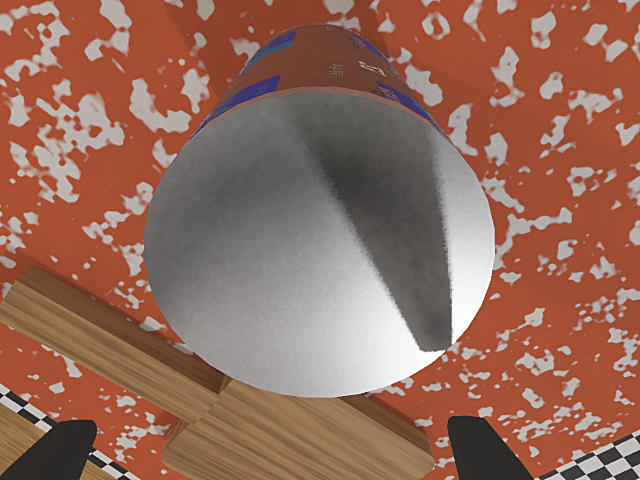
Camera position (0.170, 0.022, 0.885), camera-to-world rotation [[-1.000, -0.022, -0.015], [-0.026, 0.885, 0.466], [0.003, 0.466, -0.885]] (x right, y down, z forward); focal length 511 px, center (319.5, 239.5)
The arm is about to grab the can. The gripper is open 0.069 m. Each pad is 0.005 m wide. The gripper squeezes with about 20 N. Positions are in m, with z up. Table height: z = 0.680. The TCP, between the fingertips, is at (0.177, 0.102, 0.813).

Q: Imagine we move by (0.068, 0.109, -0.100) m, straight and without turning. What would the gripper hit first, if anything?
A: Nothing
